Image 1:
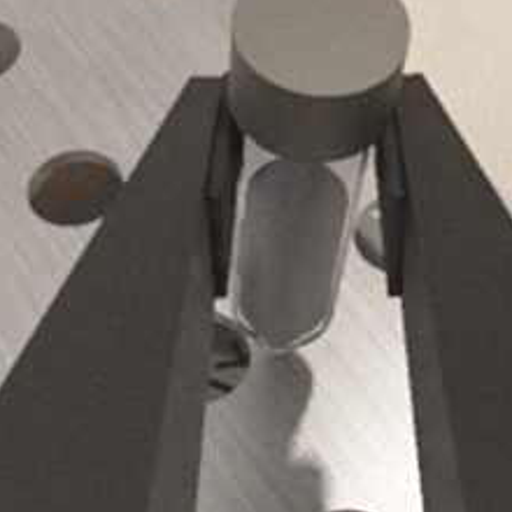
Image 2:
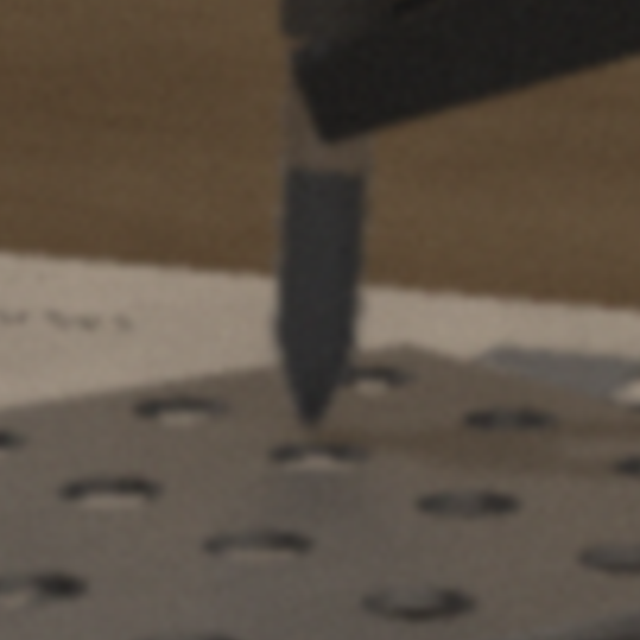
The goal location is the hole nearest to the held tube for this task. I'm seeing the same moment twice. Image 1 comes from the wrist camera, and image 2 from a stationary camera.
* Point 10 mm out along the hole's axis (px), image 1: (190, 319)
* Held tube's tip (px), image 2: (309, 426)
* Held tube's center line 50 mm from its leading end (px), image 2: (330, 104)
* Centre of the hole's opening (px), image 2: (319, 454)
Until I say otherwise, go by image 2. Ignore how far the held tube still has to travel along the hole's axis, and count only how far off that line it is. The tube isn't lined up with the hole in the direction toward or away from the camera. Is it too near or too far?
Too far
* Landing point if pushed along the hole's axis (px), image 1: (277, 348)
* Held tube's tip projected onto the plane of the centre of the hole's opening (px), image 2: (309, 436)
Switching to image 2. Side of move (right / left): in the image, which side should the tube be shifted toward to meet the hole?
Right
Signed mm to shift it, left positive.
-1.4 mm
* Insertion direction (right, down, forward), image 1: [0.04, 0.62, 0.78]
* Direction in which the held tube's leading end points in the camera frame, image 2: [-0.09, 0.95, 0.29]
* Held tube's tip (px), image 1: (276, 342)
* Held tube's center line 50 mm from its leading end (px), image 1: (303, 147)
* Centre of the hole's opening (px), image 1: (196, 355)
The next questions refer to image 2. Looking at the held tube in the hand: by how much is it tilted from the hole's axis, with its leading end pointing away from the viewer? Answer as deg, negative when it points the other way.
-5
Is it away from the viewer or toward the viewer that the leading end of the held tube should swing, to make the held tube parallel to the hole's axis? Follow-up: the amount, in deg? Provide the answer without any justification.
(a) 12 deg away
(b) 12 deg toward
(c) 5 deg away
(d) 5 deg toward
c
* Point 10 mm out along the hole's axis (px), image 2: (317, 391)
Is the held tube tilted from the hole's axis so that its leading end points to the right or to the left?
Left
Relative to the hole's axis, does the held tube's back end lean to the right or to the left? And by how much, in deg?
Right, 5 deg
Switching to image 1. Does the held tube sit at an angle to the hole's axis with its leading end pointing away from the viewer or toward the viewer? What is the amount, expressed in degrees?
Away, 5 deg
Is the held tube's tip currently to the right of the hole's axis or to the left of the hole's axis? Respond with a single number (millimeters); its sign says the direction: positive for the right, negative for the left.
11.9
